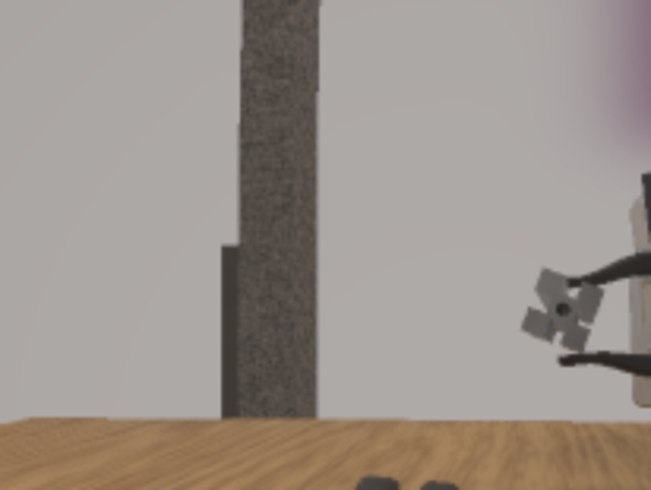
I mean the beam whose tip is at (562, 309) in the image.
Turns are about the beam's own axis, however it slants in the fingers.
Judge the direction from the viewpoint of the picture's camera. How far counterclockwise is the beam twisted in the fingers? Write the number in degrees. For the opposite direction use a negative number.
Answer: -27

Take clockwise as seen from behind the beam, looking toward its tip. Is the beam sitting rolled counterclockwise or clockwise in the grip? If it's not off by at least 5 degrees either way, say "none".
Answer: Counterclockwise

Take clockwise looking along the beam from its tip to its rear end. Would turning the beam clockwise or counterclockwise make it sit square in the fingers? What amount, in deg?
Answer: Counterclockwise, 27 degrees
